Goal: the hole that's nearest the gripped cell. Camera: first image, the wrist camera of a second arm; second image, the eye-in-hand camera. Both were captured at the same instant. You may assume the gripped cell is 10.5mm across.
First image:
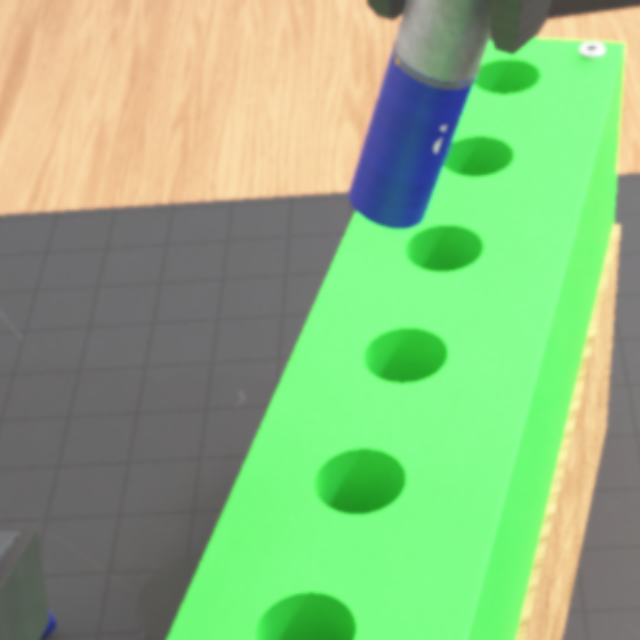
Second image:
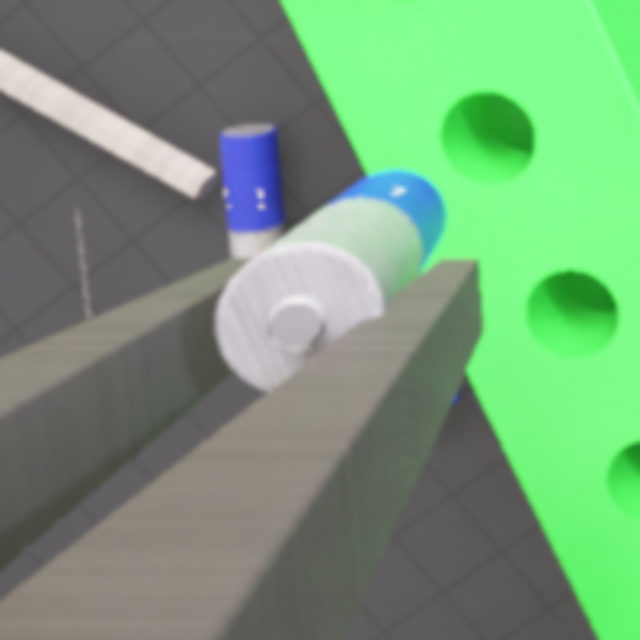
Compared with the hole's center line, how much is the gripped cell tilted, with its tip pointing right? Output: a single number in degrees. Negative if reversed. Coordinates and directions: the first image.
-20
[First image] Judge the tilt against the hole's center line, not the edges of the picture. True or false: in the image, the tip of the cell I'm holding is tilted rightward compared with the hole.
False
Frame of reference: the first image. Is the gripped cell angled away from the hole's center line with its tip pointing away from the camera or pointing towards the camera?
away
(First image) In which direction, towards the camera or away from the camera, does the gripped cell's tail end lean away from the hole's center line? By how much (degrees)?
towards, 4 degrees
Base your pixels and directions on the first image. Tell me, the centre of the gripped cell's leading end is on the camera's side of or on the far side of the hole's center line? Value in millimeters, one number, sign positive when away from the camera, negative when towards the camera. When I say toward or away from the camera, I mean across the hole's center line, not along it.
-1
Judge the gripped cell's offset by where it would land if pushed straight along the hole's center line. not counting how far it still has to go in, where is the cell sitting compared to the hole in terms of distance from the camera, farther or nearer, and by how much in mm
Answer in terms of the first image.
nearer, 1 mm
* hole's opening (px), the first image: [405, 354]
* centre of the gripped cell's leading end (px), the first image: [386, 205]
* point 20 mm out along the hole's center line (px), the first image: [396, 240]
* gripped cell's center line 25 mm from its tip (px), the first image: [444, 31]
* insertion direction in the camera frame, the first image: [0.07, 0.64, 0.77]
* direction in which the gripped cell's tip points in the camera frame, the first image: [-0.27, 0.58, 0.77]
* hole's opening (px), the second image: [488, 137]
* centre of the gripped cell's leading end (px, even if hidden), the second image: [394, 218]
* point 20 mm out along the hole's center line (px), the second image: [419, 186]
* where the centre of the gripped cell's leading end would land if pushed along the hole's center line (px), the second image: [489, 149]
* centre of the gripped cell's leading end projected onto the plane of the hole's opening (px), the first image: [400, 360]
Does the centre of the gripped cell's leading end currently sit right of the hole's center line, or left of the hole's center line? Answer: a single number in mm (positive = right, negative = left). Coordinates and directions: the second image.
0
